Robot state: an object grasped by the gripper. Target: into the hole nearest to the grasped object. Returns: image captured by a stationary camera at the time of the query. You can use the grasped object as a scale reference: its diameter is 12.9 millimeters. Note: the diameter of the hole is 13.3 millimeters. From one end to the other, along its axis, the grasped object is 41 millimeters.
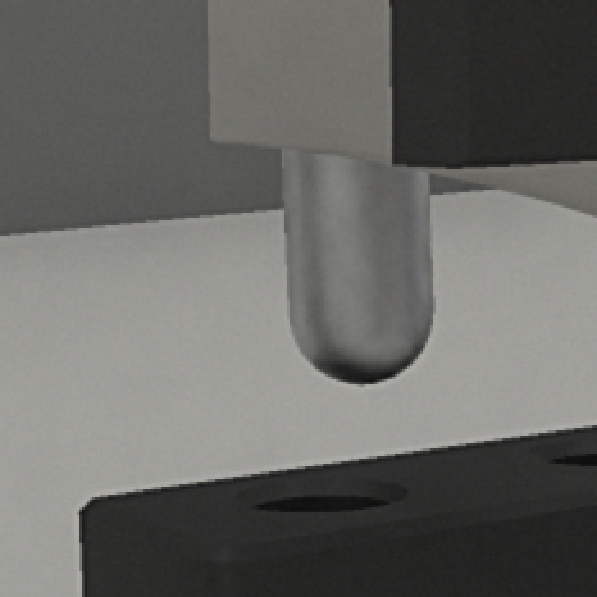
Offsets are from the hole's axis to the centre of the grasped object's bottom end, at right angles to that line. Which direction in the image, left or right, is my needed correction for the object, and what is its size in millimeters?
Left, 4.2 mm

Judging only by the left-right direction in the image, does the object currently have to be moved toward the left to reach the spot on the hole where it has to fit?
Yes

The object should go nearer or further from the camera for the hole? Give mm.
Further, 7.3 mm.

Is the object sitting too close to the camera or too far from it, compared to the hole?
Too close
